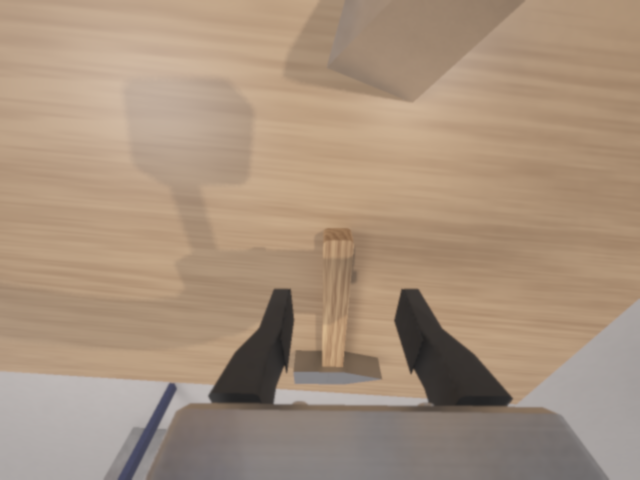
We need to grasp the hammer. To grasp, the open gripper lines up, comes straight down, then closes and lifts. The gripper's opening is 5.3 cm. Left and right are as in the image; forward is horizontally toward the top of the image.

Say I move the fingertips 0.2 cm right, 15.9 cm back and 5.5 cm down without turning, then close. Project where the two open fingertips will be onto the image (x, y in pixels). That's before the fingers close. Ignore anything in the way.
(309, 369) and (359, 369)

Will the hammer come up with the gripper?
No

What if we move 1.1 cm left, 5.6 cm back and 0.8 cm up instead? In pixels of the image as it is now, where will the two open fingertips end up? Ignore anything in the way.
(279, 378) and (366, 379)
